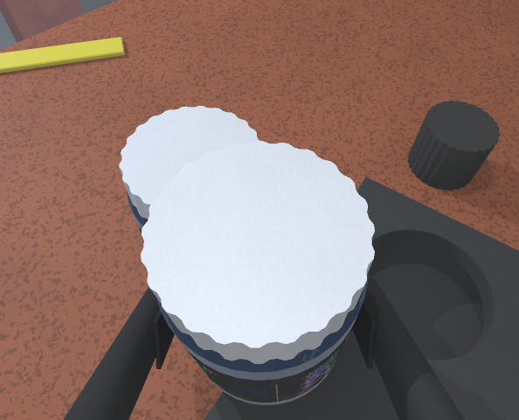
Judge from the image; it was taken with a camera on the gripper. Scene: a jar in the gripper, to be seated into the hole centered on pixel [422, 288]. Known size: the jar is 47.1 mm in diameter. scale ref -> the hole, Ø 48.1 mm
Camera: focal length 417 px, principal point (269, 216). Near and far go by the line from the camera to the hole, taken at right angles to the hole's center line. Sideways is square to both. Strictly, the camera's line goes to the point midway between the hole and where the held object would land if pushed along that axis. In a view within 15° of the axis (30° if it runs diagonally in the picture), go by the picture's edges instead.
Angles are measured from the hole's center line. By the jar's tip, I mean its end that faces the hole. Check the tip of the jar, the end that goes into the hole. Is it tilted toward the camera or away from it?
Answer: Away from it
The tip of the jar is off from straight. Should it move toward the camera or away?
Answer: toward
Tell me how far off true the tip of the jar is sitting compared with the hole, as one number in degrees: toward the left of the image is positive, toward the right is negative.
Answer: -2°
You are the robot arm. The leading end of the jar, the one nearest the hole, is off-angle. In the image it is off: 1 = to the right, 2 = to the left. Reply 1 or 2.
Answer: 1
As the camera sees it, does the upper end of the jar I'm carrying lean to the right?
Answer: No
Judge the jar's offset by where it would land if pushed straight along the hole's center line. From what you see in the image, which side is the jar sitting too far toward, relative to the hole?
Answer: The left
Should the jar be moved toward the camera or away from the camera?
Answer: away from the camera
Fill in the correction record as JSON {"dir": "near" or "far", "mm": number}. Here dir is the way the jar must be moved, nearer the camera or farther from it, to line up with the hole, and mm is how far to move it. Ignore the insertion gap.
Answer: {"dir": "far", "mm": 39}
